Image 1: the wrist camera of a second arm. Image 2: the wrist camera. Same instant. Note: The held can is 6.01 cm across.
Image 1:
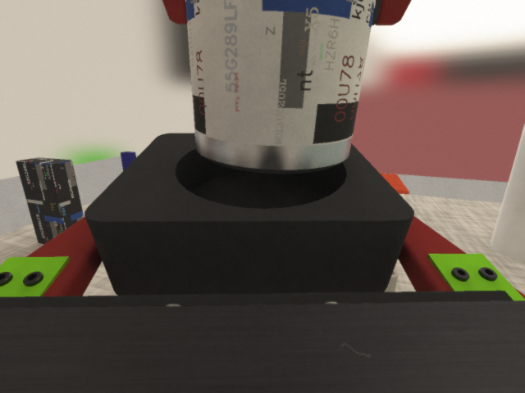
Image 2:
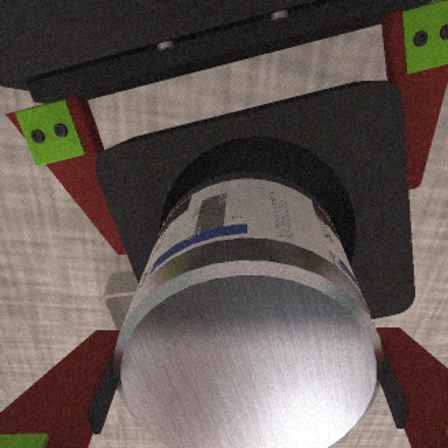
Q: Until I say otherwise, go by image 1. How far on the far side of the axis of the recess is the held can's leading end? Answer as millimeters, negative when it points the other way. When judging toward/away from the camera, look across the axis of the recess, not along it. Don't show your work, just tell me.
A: 4.6
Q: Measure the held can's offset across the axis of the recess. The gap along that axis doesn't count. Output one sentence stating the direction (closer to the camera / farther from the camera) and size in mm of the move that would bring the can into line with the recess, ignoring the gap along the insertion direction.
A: Move it 4.6 mm closer to the camera.
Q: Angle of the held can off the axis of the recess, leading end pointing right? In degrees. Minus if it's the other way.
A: -1
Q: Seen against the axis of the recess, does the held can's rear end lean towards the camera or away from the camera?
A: away
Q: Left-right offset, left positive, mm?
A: -4.1 mm
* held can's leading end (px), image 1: (271, 150)
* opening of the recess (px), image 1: (261, 163)
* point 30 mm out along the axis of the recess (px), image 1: (262, 82)
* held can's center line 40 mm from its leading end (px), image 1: (277, 37)
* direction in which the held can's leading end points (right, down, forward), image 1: [-0.04, 0.91, 0.41]
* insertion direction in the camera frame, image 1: [-0.02, 0.86, 0.50]
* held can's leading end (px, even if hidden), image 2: (248, 260)
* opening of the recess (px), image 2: (258, 242)
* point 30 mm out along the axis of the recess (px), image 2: (260, 276)
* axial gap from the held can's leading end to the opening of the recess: 3.6 mm
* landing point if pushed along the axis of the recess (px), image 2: (248, 257)
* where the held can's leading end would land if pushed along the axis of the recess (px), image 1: (271, 158)
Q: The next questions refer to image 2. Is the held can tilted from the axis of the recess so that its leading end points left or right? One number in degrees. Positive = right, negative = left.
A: 0
